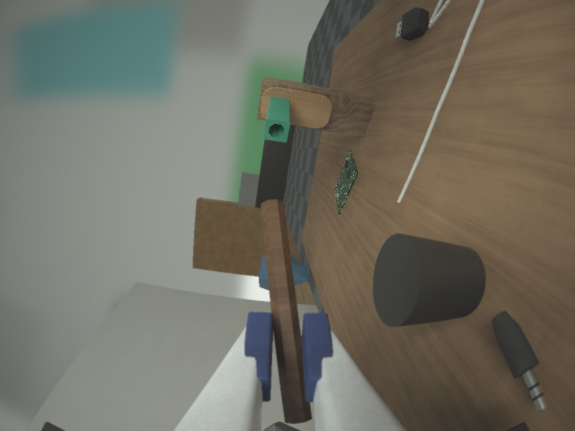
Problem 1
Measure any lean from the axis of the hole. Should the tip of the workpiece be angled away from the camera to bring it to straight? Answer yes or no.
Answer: yes
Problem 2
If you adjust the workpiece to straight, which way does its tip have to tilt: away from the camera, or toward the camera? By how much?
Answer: Away from the camera, 17.6 degrees
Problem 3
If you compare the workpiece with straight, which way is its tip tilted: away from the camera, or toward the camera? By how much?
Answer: Toward the camera, 17.6 degrees
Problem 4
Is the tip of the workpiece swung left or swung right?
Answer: It's swung left.
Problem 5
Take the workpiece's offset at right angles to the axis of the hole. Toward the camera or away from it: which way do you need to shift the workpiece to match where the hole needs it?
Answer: Away
